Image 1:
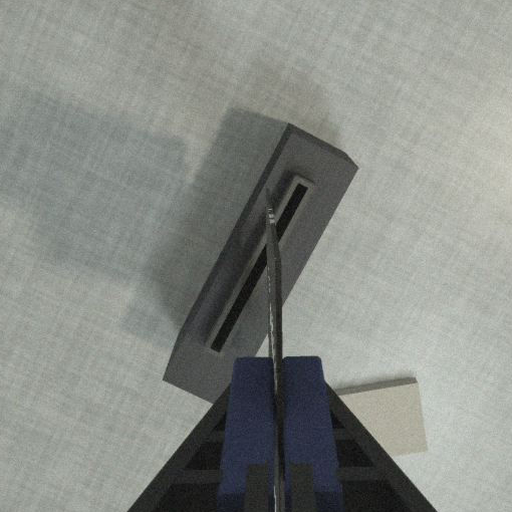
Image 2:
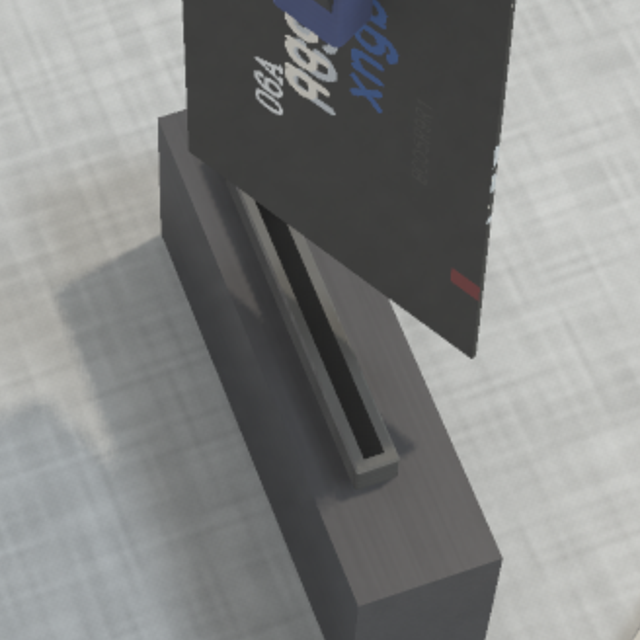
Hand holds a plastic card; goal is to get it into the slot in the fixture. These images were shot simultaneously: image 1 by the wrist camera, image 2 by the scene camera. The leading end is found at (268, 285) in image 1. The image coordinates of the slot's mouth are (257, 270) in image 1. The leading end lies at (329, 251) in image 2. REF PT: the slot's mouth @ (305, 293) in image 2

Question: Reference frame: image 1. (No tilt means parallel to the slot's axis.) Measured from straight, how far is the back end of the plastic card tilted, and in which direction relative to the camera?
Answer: 3°, toward the camera

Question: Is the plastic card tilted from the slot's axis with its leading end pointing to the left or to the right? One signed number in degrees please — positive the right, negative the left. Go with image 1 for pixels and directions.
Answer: -1

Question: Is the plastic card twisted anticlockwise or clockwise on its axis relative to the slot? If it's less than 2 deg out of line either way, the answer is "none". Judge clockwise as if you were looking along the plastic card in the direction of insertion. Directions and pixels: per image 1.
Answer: Anticlockwise

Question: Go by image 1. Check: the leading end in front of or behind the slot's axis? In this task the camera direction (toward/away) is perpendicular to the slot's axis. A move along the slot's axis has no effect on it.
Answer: Behind

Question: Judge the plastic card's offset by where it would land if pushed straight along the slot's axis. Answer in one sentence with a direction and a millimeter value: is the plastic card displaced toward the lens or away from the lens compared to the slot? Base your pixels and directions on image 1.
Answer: It is displaced 1.2 mm away from the lens.

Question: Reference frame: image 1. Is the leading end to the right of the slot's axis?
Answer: Yes

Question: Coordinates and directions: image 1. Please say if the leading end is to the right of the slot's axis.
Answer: Yes
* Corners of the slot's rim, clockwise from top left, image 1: (298, 182), (308, 187), (219, 352), (209, 348)
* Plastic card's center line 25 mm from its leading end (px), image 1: (271, 312)
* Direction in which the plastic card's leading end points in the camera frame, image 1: [-0.04, -0.16, 0.99]
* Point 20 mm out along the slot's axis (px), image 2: (309, 227)
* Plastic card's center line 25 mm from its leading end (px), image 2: (331, 156)
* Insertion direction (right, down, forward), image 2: [0.04, 0.48, 0.88]
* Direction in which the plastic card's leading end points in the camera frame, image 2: [0.05, 0.52, 0.85]
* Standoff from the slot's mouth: 10.0 mm
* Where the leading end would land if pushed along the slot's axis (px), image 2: (326, 284)
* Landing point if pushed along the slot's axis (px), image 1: (269, 274)

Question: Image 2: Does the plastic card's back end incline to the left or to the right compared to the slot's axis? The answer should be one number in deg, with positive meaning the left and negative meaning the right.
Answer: 1
